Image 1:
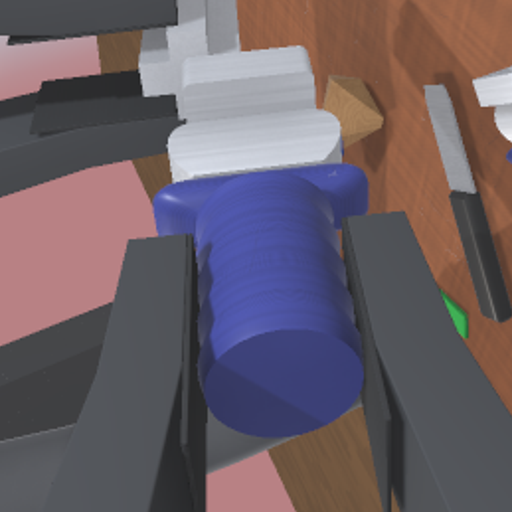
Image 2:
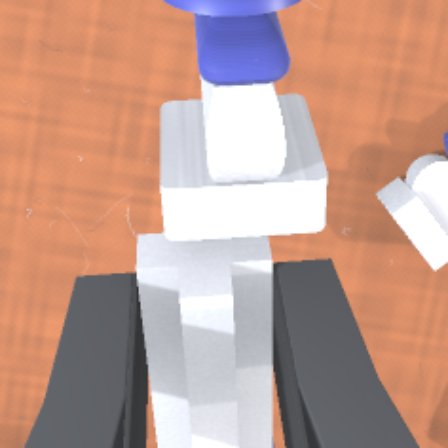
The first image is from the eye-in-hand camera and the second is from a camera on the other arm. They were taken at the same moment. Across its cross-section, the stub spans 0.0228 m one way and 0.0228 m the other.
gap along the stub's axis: 2 mm
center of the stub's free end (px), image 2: [203, 246]
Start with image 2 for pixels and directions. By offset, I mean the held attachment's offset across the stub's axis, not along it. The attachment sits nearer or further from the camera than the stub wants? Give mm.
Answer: Further, 13 mm.
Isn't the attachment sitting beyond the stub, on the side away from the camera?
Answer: Yes
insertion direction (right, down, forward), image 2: [0.04, 0.87, 0.50]
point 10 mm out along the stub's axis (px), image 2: [200, 201]
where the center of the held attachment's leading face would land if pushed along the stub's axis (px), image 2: [239, 198]
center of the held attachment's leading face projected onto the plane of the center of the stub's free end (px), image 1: [249, 97]
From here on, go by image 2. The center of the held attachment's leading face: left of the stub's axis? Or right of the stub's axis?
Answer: right
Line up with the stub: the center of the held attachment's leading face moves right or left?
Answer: left
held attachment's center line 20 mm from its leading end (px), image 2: [237, 95]
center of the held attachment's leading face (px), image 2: [239, 188]
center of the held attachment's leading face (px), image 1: [249, 103]
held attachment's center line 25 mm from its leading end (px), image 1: [258, 172]
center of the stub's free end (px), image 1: [191, 75]
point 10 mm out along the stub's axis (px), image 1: [191, 100]
